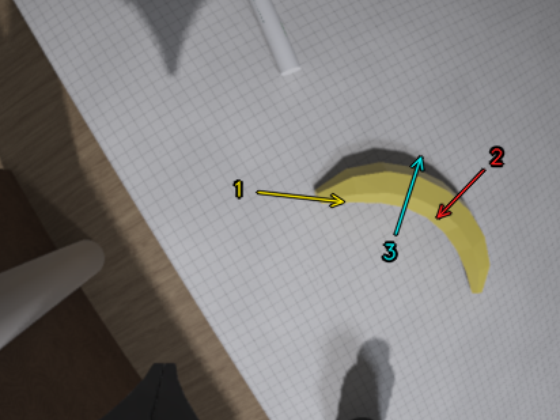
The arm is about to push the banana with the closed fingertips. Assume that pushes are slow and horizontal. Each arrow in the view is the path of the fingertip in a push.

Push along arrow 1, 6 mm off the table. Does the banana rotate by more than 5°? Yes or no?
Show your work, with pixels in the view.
The push goes from [258, 192] to [342, 201].
In the view, it goes mostly right.
The center of mass is at [428, 211].
The push's line passes through the center of mass.
Pushing right, through the center of mass, slides it with almost no turn.
Answer: No
